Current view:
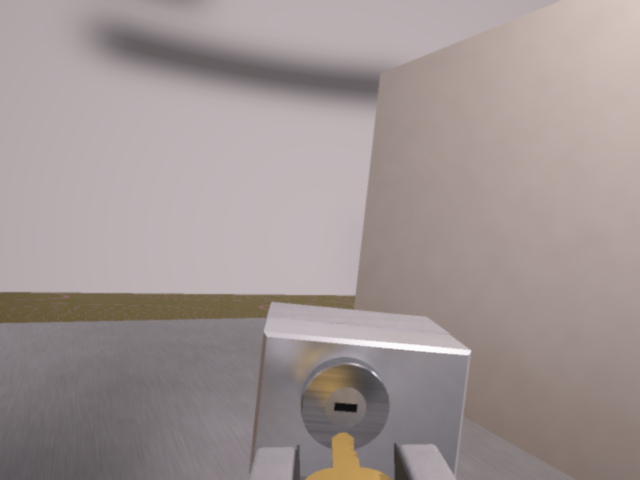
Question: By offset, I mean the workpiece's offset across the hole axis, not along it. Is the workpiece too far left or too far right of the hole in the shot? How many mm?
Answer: Left, 2.9 mm
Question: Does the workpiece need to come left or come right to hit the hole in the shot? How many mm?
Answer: Right, 2.9 mm
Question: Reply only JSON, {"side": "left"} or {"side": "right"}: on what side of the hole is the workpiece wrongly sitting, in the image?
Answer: {"side": "left"}
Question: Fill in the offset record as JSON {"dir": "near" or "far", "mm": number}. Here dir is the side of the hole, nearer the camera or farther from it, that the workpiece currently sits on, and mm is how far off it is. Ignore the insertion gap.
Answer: {"dir": "far", "mm": 4.7}
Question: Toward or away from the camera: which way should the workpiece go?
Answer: Toward the camera
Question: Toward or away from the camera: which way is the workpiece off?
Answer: Away from the camera
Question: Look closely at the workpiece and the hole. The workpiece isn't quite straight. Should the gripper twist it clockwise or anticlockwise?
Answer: clockwise
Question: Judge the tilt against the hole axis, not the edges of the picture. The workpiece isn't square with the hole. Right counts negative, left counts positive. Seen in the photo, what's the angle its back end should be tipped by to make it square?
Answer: -3°
